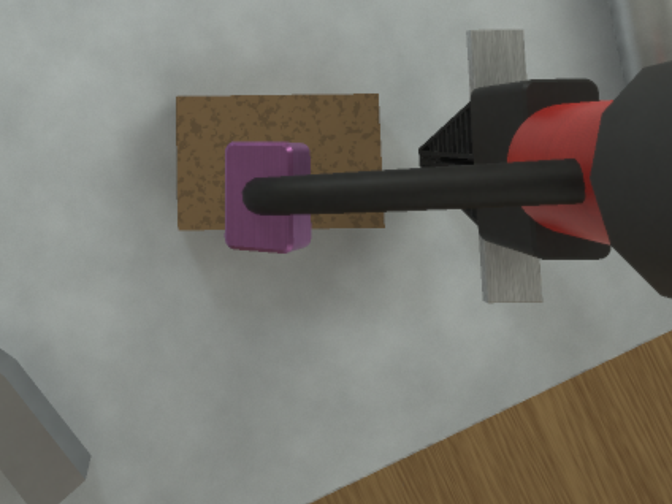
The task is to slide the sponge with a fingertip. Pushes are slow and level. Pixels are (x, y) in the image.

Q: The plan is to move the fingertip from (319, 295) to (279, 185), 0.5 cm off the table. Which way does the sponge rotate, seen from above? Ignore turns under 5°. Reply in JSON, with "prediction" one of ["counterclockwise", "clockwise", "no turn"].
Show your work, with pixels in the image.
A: In the image, it goes mostly up.
The center of mass is at (275, 160).
The push's line passes through the center of mass.
Pushing up, through the center of mass, slides it with almost no turn.
Answer: {"prediction": "no turn"}
